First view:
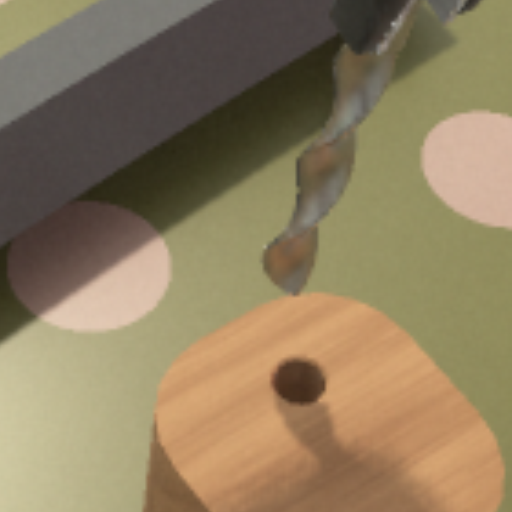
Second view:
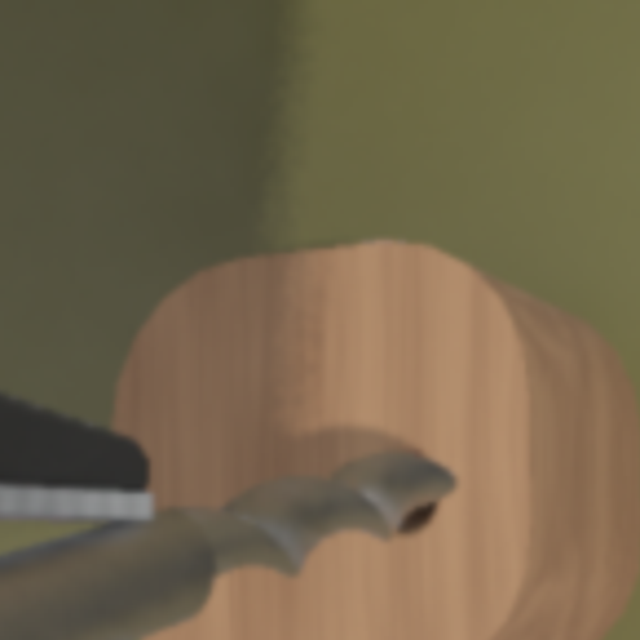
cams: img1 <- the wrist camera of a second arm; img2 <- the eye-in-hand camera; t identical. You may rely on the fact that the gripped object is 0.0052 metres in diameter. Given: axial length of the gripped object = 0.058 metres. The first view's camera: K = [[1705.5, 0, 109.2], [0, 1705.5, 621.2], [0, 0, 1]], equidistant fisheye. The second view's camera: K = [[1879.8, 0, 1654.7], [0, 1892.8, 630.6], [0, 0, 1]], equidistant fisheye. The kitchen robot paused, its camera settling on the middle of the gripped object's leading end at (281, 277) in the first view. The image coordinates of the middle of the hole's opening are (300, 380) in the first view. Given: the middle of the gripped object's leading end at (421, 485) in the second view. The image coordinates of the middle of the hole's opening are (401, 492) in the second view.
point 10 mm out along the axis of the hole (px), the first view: (313, 325)
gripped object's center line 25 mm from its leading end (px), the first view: (351, 95)
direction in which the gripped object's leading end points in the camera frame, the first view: [-0.17, 0.49, 0.86]
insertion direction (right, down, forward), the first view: [-0.04, 0.42, 0.91]
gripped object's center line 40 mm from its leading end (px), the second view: (88, 594)
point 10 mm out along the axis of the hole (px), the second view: (342, 484)
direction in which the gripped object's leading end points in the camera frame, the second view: [-0.25, -0.18, 0.95]
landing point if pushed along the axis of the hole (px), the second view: (479, 493)
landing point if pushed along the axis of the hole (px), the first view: (268, 338)
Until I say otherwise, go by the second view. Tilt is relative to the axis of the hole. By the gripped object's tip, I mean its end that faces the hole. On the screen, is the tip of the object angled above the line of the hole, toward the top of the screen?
Yes
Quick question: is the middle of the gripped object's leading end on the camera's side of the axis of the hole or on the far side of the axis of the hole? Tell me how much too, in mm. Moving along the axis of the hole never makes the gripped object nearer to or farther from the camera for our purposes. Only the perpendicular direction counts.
camera's side, 5.9 mm
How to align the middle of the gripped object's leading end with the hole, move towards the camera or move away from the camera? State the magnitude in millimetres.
away, 5.9 mm
